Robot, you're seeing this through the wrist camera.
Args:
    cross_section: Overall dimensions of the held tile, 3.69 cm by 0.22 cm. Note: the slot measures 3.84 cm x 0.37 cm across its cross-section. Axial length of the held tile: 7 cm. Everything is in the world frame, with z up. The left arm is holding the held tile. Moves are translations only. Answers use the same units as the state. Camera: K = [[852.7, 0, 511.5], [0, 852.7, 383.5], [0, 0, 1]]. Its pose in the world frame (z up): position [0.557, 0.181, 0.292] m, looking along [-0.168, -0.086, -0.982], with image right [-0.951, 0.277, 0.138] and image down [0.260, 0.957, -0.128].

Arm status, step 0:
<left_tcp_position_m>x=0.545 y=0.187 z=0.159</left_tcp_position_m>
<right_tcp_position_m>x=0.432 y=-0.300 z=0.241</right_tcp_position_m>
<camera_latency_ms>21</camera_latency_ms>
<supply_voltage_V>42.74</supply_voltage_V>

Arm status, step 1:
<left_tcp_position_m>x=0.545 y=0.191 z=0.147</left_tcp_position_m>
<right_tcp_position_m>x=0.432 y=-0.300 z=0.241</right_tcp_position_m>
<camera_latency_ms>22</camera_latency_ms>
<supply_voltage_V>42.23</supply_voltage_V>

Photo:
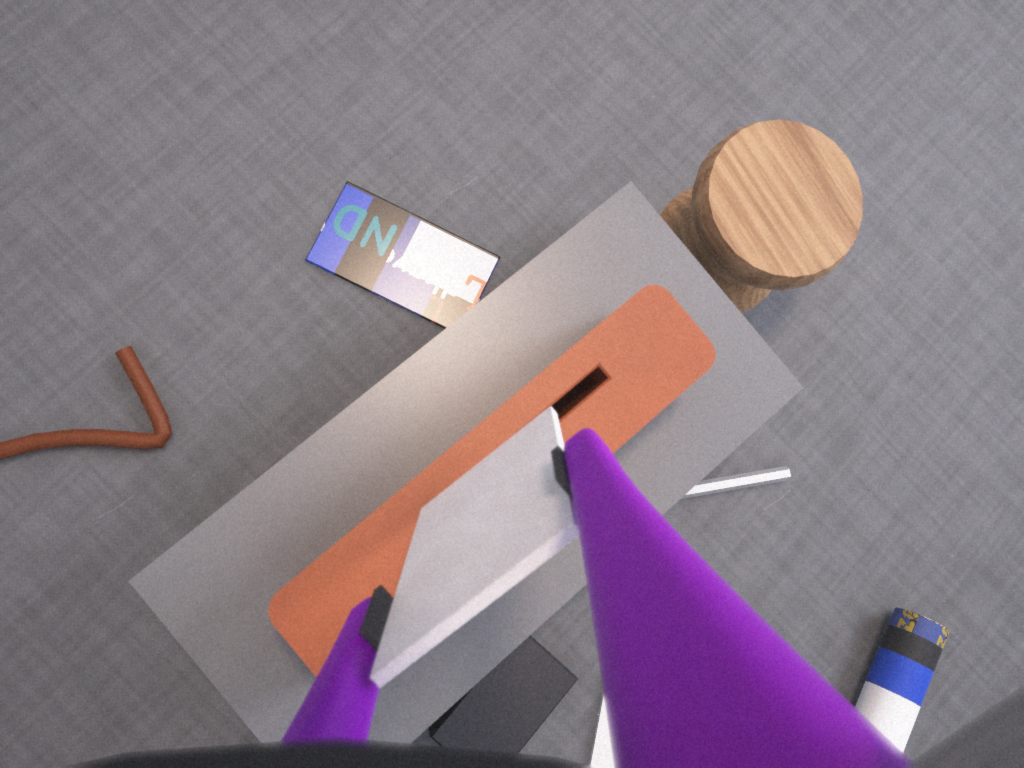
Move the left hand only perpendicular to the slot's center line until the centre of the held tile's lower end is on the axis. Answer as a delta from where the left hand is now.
x=-0.015 y=-0.005 z=0.000
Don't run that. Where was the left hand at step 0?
x=0.545 y=0.187 z=0.159
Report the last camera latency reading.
22 ms
